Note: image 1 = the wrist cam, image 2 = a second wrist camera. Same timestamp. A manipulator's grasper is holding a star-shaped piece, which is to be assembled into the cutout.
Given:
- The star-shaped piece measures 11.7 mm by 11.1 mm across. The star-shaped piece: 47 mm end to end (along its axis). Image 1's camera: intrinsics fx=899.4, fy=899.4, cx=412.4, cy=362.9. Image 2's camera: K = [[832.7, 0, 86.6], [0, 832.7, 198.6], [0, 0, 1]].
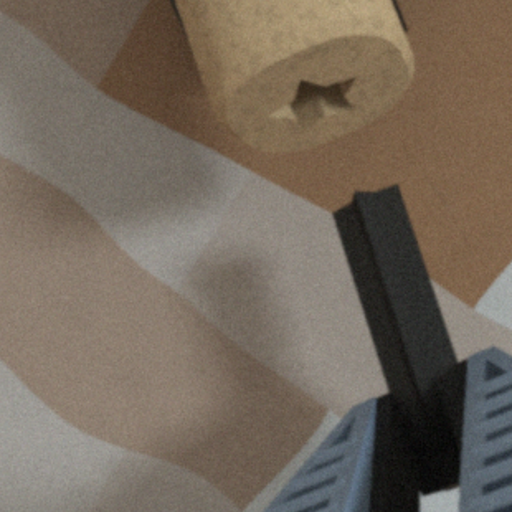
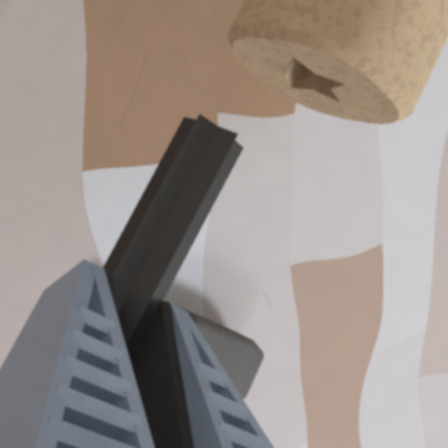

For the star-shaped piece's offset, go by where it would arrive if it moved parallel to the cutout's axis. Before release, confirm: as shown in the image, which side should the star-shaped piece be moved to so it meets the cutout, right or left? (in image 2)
Right

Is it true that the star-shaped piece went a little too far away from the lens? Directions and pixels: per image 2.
Yes

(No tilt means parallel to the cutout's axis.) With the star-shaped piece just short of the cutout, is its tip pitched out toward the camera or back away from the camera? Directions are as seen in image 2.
Back away from the camera

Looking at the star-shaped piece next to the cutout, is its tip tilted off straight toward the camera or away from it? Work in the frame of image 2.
Its tip is tilted off away from the camera.

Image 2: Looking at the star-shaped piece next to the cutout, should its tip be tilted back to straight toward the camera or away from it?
Its tip should be tilted back toward the camera.

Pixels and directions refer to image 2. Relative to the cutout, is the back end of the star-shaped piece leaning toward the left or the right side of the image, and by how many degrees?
Toward the left side, 1.7 degrees
